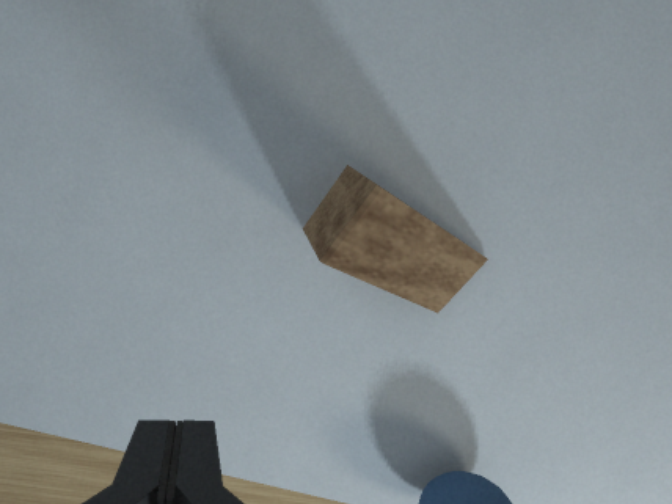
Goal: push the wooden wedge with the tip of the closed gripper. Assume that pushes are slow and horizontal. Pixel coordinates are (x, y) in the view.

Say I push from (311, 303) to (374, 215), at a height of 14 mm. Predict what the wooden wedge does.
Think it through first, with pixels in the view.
In the view, it goes mostly up.
The center of mass is at (385, 240).
The push's line passes left of the center of mass.
Pushing up, left of the center of mass, turns it clockwise.
Answer: It slides, and turns clockwise by about 30° (seen from above).
